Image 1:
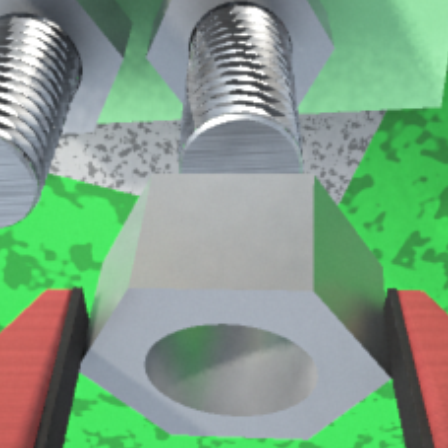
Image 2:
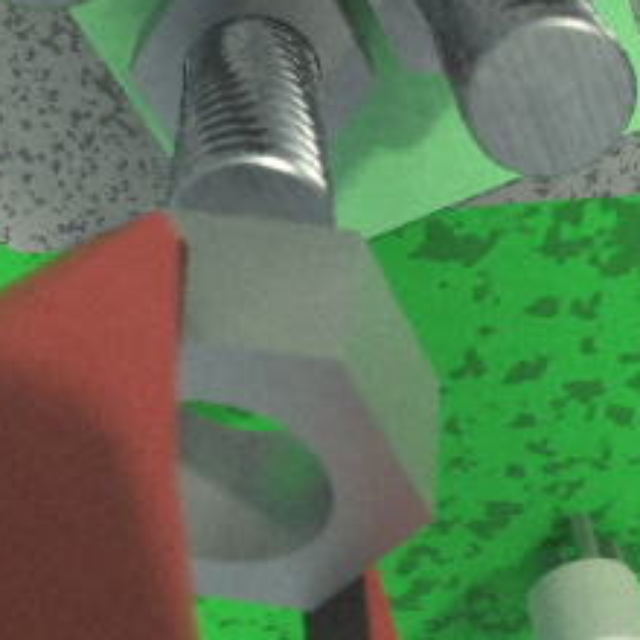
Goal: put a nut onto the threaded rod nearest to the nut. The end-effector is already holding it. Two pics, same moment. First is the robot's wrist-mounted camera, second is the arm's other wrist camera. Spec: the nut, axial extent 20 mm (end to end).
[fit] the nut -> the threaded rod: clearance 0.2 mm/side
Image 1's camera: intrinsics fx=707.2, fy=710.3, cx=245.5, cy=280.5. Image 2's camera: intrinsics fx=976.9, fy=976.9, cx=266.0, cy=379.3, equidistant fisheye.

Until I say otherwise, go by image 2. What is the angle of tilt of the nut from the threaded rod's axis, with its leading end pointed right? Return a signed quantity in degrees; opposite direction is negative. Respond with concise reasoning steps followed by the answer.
Leading end at (247, 356)
20 mm back along its center line: (214, 486)
If it were straight, that would be at (245, 489)
The difference has a component of 31.5 px left
At about 9.97 px/mm, that's 31.5 / 9.97 = 3.2 mm
Its rear end leans asin(3.2 / 20) = 9° that way, so its leading end points right
=> +9
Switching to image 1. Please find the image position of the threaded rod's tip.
(240, 171)
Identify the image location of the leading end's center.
(240, 263)
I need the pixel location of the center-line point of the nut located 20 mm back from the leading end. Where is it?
(231, 372)
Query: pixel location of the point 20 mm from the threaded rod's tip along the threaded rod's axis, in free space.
(241, 241)
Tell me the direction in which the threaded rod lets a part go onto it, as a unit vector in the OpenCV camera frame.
[-0.01, -0.68, 0.73]
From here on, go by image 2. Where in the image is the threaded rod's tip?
(249, 231)
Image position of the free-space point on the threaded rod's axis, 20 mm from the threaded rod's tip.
(247, 326)
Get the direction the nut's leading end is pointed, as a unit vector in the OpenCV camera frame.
[0.15, -0.67, 0.73]
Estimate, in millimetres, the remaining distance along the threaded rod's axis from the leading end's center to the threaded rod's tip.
25.4 mm
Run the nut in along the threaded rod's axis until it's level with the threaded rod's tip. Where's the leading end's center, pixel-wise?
(249, 231)
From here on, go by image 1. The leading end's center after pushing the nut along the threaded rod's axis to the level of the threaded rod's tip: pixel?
(240, 171)
